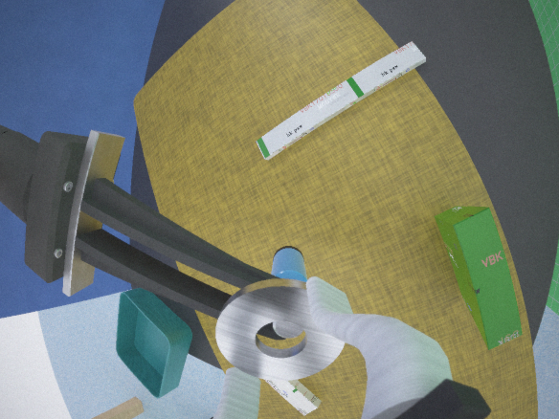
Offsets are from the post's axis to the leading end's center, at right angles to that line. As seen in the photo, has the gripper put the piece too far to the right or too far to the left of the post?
It has put it too far to the left.
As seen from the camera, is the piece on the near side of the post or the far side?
near
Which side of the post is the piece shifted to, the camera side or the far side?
The camera side, 1.3 mm.
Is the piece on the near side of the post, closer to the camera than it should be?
Yes
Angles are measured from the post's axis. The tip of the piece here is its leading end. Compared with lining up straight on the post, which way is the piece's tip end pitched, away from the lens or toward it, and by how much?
Toward the lens, 7°
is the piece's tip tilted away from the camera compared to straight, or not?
no
